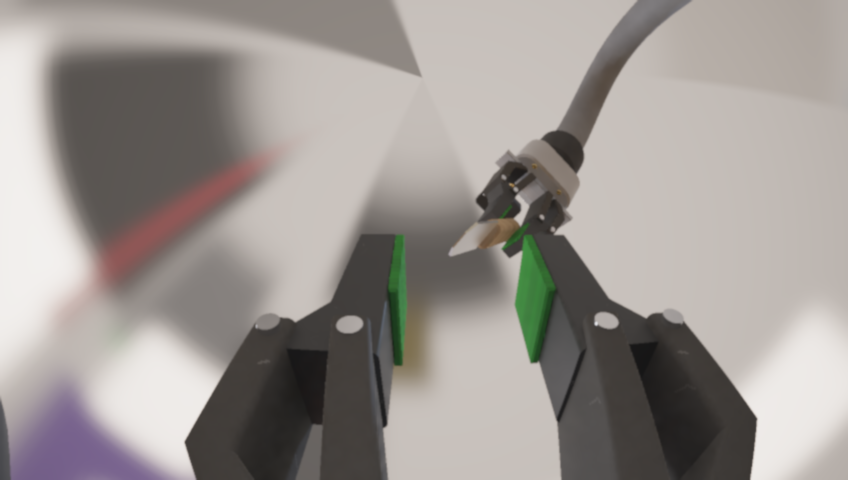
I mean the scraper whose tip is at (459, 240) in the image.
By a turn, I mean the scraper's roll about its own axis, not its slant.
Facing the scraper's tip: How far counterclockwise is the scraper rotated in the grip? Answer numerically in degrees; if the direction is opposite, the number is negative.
6
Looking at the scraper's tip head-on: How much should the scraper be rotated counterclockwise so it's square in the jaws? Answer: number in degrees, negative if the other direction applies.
-6
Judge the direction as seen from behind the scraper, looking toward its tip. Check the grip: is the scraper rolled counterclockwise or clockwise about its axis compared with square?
Clockwise
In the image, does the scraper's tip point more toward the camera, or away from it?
Toward
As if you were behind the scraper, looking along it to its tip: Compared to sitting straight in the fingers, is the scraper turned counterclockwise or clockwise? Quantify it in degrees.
Clockwise, 6°
